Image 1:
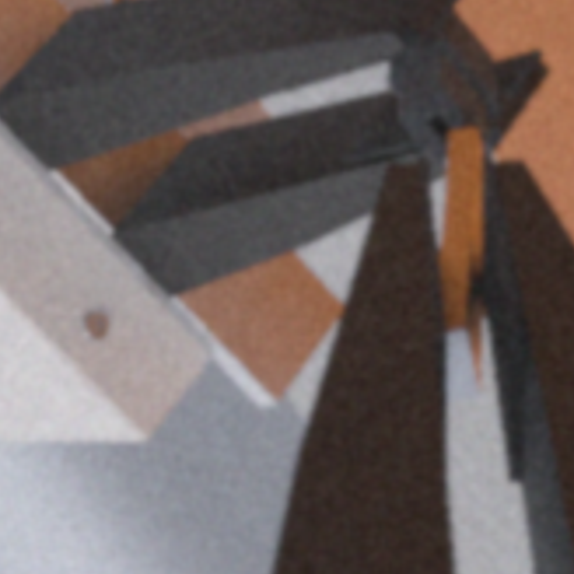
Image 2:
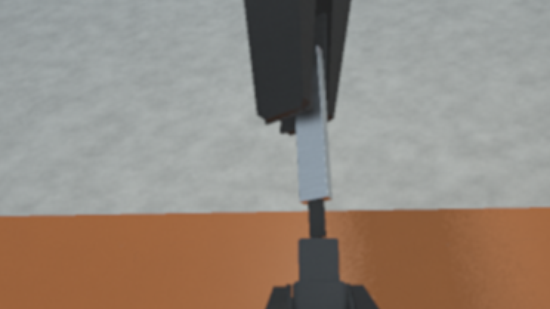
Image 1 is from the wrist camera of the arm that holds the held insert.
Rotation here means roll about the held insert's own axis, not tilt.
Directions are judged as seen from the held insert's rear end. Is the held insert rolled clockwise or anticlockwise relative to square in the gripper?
anticlockwise

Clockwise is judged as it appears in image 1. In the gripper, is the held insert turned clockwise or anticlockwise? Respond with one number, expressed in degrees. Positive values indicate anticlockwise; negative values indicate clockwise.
11

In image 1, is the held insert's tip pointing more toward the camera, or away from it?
away
